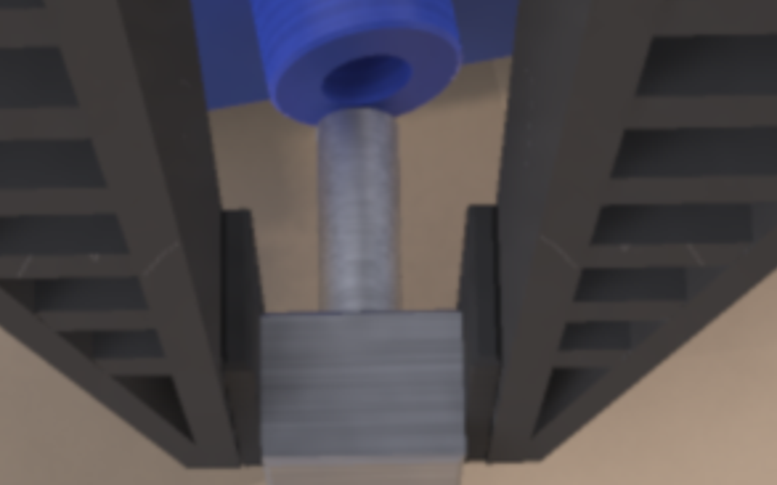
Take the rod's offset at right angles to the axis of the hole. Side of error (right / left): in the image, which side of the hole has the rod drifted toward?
Left
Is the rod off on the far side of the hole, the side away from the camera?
Yes
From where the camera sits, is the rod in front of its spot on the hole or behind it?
behind
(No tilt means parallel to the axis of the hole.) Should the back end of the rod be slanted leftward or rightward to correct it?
It should be slanted rightward.
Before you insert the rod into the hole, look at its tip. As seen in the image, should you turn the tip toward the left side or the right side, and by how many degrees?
The left side, 10 degrees
